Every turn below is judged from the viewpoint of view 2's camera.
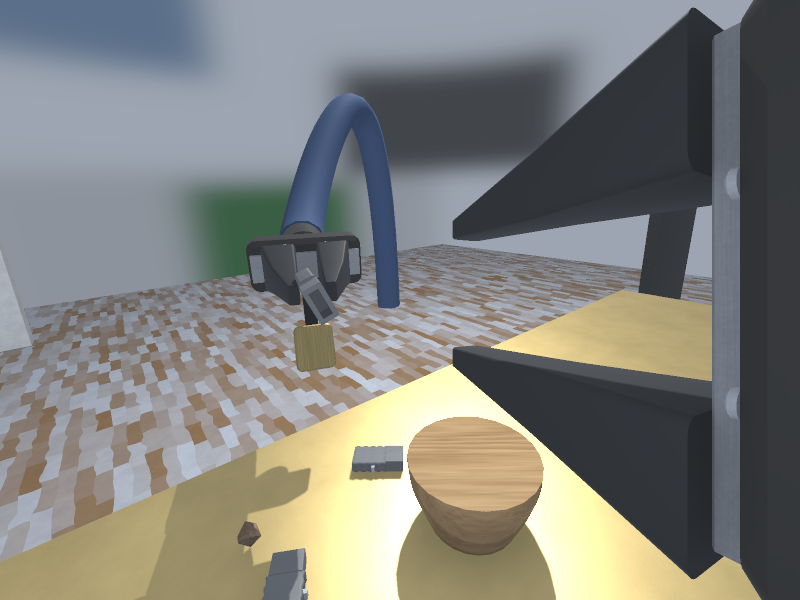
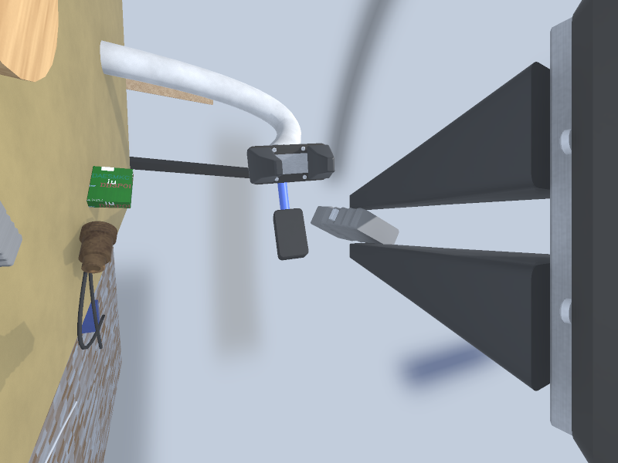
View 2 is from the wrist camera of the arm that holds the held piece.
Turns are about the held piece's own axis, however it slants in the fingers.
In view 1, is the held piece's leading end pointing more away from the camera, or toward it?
toward
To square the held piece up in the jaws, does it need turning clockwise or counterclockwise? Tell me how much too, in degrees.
counterclockwise, 25°
